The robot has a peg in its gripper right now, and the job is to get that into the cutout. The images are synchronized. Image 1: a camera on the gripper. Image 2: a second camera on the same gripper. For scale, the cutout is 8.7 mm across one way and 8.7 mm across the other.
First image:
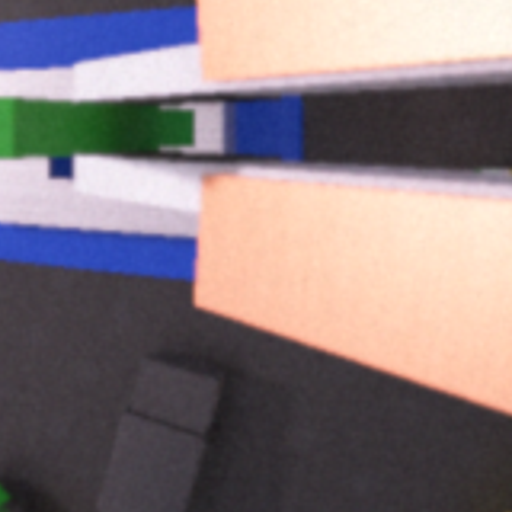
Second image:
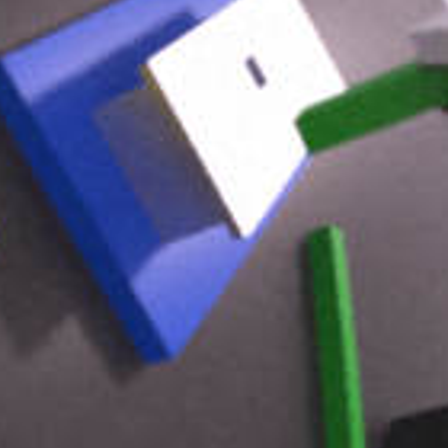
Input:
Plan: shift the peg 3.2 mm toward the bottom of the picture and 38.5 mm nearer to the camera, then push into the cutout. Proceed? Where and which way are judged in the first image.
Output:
Not yet. That move goes the wrong way. Tilt the peg's rear end 2° toward the bottom of the picture and 2° further from the camera, pivoting on its tip. Shift the peg 3.2 mm toward the bottom of the picture and 38.5 mm further from the camera. Then slide it straight in.
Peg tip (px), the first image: (177, 128)
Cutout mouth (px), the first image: (63, 162)
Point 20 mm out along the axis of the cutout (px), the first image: (24, 169)
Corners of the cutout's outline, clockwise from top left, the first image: (47, 144), (78, 144), (78, 180), (48, 179)
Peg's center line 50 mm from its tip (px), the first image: (86, 128)
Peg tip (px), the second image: (303, 131)
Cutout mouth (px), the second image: (256, 72)
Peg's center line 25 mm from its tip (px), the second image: (424, 84)
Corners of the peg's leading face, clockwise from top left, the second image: (300, 106), (317, 141), (306, 157), (289, 120)
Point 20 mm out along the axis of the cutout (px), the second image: (327, 35)
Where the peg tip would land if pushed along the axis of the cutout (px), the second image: (222, 167)
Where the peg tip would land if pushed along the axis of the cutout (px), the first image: (203, 124)
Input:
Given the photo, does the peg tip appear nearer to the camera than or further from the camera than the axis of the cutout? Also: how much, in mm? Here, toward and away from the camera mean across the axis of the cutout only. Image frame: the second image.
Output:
Nearer, 35.4 mm
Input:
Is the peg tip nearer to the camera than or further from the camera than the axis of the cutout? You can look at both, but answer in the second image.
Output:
Nearer
